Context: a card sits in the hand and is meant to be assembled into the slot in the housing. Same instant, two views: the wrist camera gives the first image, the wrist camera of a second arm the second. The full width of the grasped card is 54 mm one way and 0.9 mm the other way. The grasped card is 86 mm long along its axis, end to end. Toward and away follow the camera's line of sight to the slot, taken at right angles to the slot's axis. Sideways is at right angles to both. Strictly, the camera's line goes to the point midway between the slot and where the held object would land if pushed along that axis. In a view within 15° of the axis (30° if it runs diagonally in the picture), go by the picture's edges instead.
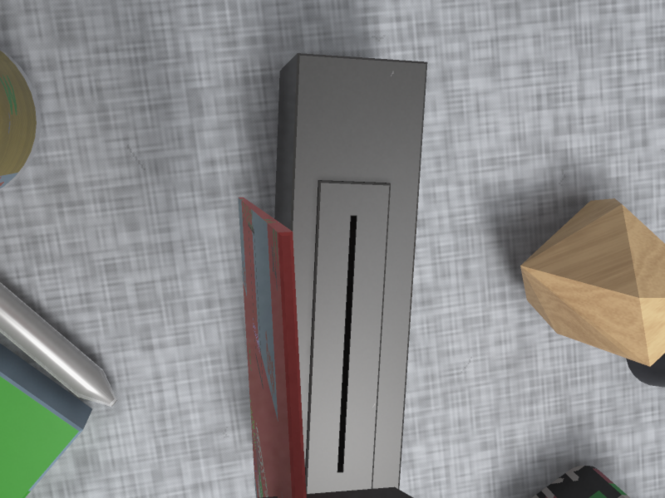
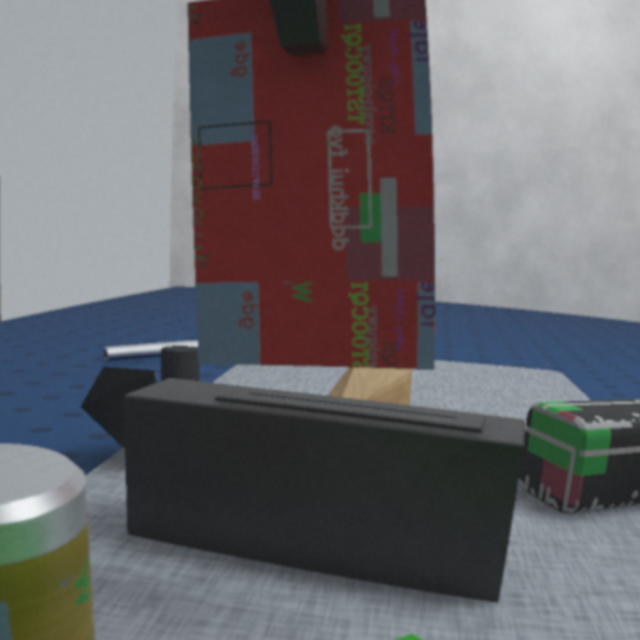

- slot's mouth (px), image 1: (346, 347)
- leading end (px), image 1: (249, 345)
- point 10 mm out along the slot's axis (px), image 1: (356, 362)
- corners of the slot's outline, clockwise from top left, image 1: (350, 220), (356, 220), (343, 468), (337, 468)
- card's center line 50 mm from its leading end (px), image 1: (268, 446)
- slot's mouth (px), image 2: (349, 404)
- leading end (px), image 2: (312, 366)
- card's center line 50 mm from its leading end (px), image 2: (307, 140)
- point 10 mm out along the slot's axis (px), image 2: (352, 365)
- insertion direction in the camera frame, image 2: [-0.03, 0.96, 0.27]
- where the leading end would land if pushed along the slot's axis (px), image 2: (310, 421)
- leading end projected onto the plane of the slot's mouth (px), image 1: (246, 327)
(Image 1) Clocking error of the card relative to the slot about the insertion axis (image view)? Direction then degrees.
CCW 5 deg
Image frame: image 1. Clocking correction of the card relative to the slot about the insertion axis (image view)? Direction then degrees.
CW 5 deg
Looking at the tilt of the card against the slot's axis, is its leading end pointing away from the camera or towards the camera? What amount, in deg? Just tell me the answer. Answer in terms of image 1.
away, 3°
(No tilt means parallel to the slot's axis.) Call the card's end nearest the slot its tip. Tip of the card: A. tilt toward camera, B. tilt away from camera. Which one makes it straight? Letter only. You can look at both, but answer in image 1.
A
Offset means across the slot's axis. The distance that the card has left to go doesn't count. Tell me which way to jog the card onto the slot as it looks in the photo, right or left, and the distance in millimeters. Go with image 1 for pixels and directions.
Right, 17 millimeters
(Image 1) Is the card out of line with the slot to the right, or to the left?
left
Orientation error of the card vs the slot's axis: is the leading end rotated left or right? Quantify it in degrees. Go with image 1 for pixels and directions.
left, 1°
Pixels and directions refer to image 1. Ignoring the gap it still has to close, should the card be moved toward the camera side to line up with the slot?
No
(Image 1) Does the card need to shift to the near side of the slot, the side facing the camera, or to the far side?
far
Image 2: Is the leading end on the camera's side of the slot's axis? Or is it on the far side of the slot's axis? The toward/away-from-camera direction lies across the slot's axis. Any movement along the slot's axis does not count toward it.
camera's side
